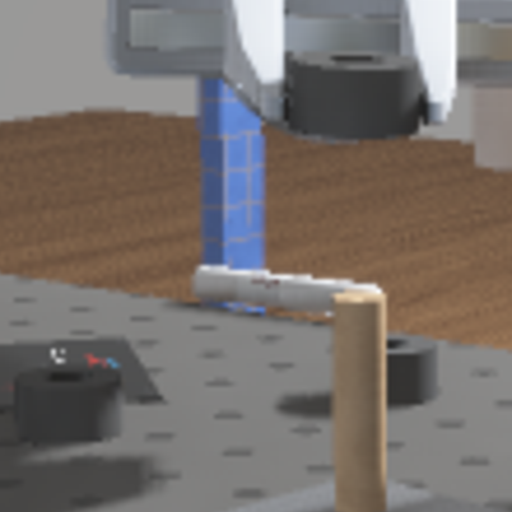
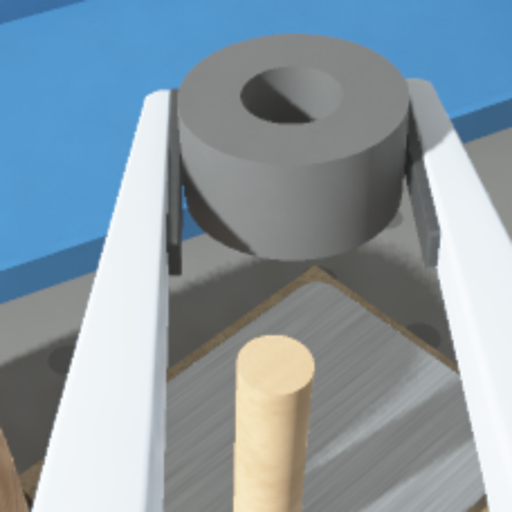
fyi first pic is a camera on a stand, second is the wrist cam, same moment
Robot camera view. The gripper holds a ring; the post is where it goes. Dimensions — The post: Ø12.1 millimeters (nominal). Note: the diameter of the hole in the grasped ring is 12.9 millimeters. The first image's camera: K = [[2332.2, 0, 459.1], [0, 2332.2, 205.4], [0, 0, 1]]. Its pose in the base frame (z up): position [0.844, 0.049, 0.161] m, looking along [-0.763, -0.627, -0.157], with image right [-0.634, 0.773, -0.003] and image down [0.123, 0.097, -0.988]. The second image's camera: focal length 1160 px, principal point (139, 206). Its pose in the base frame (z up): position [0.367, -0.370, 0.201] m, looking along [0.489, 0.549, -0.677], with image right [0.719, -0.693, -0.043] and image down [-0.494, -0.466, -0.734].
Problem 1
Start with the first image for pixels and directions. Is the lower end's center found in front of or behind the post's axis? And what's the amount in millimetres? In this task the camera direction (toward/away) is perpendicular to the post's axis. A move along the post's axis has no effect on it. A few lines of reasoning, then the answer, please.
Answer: The first image: lower end at (353, 128), post at (358, 296)
The second image: lower end at (292, 189), post at (275, 364)
Let g be the gap along the axis, d the offset away from the first image's camera, and s the offset to the right in the first image
s ≈ -0.9 mm
In the first image it looks 37.3 mm out along the axis: 0.98 g + 0.19 d = 37.3
In the second image it looks 23.6 mm out along the axis: 0.64 g - 0.77 d - 0.04 s = 23.6
Solving: g = 37.9 mm, d = 0.9 mm
Answer: 0.9 mm behind
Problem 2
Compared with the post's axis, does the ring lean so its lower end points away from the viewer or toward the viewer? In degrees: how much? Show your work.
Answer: If it were straight, the ring would be seen about 83° from end-on
It's seen about 80° from end-on
Its back end leans 83 - 80 = 3° toward the viewer, so its lower end points away from the viewer
Answer: 3° away
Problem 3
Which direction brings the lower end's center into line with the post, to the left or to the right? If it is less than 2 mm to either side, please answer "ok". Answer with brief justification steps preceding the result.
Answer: Lower end at (353, 128), post at (358, 296)
Gap along the axis ≈ 37.9 mm
Pushed straight on, it lands at (355, 295)
Its miss has a component of 3.8 px to the left
Scale that way ≈ 4.44 px/mm
Offset = 3.8 / 4.44 = 0.9 mm
Answer: ok
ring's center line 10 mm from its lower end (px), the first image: (355, 84)
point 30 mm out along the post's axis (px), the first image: (357, 164)
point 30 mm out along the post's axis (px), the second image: (283, 227)
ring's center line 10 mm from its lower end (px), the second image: (291, 129)
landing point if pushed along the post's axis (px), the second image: (281, 368)
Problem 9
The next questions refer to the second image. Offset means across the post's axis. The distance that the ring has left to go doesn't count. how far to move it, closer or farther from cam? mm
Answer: farther, 0.7 mm
